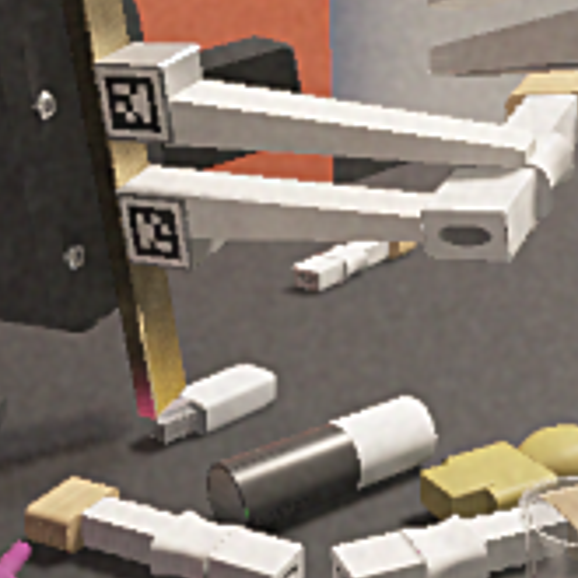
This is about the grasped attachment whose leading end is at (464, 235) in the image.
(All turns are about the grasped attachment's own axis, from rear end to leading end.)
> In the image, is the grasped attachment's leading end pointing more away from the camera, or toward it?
Toward
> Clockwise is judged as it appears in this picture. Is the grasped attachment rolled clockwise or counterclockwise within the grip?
Counterclockwise
